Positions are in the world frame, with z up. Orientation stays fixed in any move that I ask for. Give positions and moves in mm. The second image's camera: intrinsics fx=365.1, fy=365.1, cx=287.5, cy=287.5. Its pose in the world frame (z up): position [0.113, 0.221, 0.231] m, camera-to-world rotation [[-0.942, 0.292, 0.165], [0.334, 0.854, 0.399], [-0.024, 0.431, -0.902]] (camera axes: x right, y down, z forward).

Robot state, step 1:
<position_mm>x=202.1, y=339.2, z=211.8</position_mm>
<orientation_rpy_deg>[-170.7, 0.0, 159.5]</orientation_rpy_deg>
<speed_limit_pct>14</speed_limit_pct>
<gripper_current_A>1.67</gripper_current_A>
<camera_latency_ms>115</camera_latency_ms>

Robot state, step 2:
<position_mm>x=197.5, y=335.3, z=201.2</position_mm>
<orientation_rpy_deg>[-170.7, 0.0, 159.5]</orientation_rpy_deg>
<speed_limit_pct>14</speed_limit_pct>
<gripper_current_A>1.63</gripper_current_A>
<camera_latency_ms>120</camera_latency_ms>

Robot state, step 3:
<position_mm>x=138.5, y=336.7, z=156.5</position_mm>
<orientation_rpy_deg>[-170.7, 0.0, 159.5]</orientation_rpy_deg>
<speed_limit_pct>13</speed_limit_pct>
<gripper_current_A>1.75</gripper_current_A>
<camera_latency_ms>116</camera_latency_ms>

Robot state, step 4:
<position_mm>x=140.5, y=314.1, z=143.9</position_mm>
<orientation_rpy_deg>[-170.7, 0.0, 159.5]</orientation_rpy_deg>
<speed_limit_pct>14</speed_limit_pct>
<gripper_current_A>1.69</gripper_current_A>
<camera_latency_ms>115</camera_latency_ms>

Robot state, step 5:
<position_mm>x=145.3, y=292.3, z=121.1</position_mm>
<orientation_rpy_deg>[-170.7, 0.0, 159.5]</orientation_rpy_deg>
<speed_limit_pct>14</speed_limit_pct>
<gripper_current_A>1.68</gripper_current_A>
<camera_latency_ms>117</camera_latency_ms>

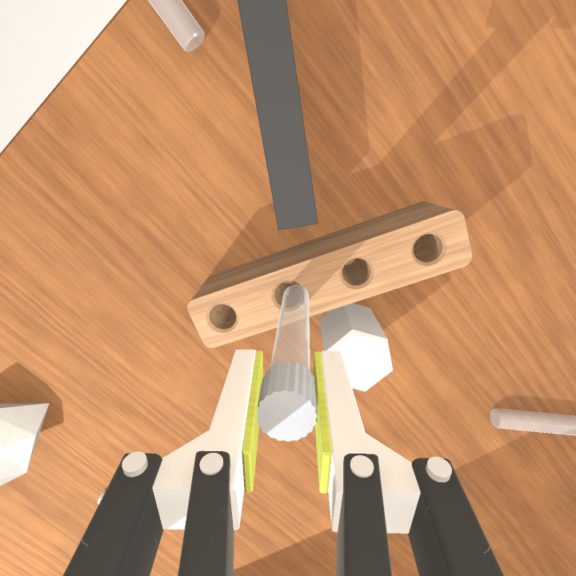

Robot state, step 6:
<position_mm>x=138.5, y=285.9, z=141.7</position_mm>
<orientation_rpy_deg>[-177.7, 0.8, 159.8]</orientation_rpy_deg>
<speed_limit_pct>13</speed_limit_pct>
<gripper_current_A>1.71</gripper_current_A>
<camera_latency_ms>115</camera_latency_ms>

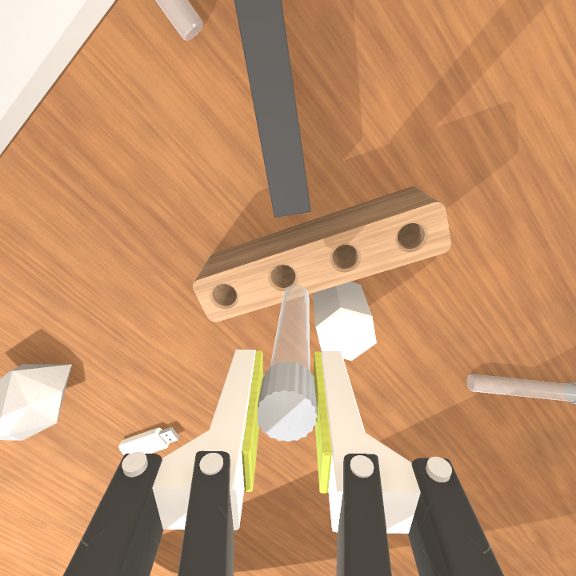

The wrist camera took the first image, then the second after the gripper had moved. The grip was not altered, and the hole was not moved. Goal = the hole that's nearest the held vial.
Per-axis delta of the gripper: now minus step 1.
x=-63.6, y=-53.3, z=-70.1
